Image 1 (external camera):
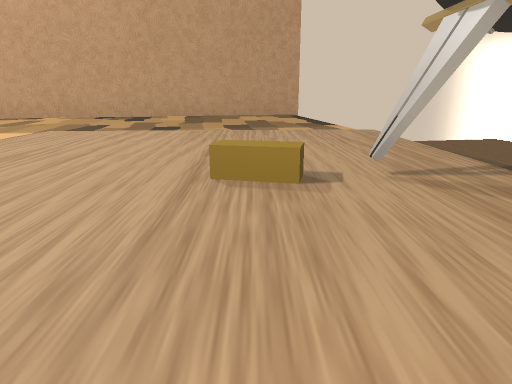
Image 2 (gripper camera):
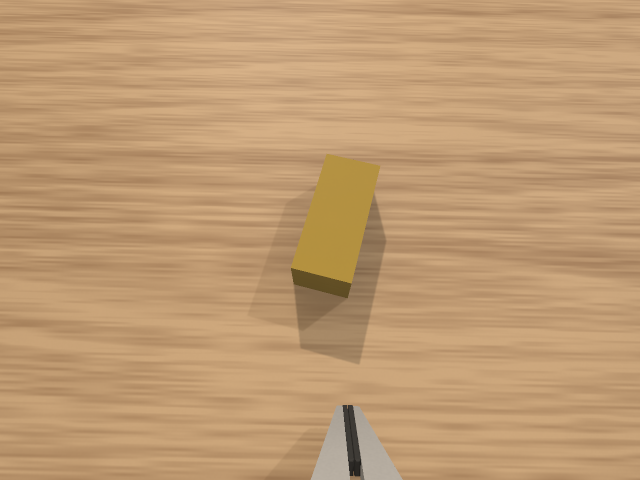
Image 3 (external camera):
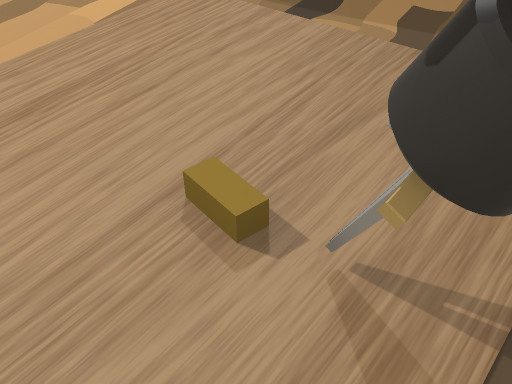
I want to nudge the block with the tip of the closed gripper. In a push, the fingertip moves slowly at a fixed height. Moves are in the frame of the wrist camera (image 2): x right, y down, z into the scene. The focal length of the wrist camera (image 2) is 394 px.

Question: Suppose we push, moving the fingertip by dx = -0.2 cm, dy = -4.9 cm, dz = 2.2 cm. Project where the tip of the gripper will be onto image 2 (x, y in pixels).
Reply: (339, 257)

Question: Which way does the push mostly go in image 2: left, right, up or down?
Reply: up

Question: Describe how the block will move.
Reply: It slides along with almost no turn.

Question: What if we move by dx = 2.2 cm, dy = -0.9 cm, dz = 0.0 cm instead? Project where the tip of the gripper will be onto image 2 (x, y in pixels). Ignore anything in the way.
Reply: (413, 384)

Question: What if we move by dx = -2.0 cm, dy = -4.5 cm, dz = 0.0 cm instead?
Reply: (286, 273)

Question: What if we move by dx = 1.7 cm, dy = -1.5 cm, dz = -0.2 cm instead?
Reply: (400, 367)
